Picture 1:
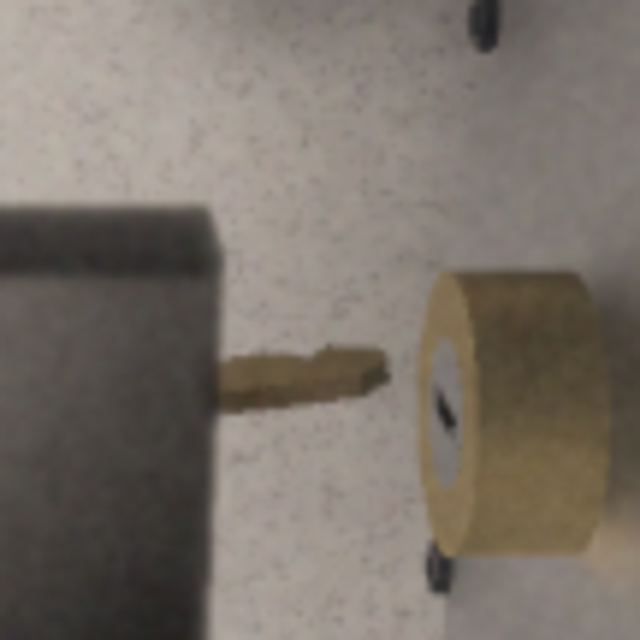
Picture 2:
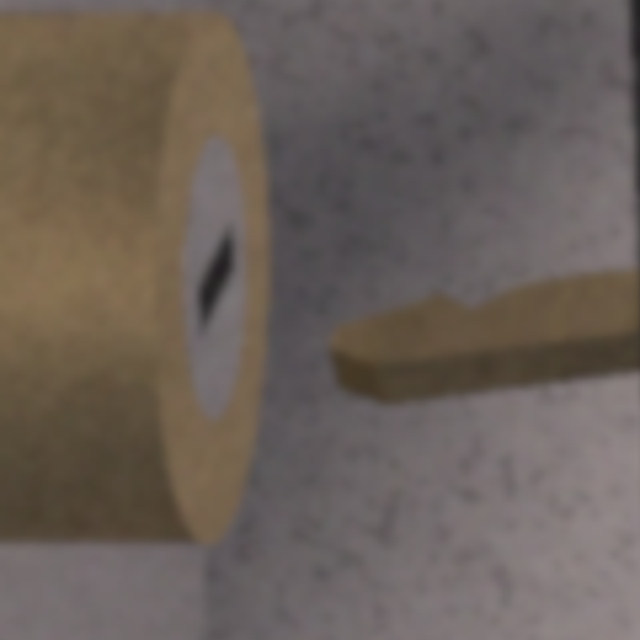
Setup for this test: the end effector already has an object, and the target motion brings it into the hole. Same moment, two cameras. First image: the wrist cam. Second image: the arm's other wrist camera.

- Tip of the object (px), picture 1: (387, 364)
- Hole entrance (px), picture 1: (445, 413)
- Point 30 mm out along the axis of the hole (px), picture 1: (124, 413)
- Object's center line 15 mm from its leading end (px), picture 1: (226, 385)
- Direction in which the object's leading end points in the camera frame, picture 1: [0.99, -0.13, -0.05]
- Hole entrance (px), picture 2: (215, 277)
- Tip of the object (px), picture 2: (336, 357)
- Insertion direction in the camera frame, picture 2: [-1.00, 0.00, 0.00]
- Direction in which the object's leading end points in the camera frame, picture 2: [-0.99, 0.13, 0.05]
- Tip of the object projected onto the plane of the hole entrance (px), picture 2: (224, 357)
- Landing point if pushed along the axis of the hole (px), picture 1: (448, 364)
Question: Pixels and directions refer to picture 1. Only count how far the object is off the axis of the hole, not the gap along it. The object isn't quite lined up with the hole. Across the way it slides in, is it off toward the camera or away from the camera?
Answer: toward
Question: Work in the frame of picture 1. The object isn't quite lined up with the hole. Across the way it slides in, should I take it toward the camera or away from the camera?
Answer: away
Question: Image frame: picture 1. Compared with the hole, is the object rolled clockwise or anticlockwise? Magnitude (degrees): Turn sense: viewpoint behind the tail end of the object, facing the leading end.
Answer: 0 degrees
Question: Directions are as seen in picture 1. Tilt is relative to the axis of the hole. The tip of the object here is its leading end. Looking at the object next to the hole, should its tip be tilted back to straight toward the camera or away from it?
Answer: Its tip should be tilted back away from the camera.
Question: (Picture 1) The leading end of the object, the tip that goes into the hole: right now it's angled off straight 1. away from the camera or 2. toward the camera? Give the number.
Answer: 2
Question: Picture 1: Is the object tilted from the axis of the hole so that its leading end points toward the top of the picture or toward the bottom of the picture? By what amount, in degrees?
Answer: Up, 7 degrees
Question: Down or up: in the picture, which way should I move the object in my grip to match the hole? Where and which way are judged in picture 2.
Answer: up
